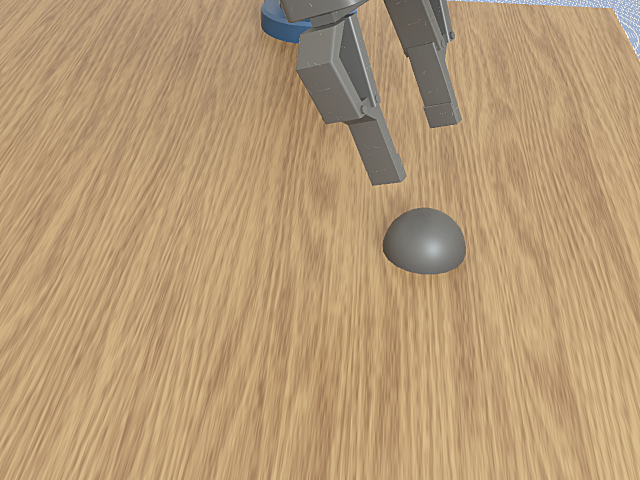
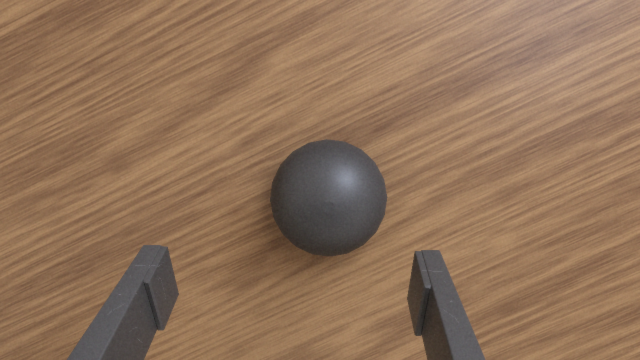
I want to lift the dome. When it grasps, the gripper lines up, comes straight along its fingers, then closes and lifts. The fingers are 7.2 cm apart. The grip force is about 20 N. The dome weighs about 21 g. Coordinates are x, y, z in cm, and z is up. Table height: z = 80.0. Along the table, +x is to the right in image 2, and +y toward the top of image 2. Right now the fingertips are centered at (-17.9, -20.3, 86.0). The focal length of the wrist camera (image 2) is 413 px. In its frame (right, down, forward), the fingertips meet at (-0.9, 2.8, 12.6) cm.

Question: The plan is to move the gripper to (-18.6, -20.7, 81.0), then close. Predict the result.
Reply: A finger hits the dome on the way in.
